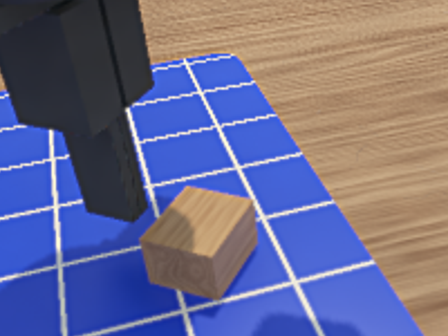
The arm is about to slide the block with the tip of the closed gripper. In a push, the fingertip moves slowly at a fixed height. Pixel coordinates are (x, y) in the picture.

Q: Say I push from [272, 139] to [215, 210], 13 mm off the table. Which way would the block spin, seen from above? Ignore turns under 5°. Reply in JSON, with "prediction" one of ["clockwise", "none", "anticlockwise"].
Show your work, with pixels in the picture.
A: In the picture, it goes mostly down.
The center of mass is at [202, 240]. Projected to the push's height, it's at [200, 230].
The push's line passes through the center of mass.
Pushing down, through the center of mass, slides it with almost no turn.
Answer: {"prediction": "none"}
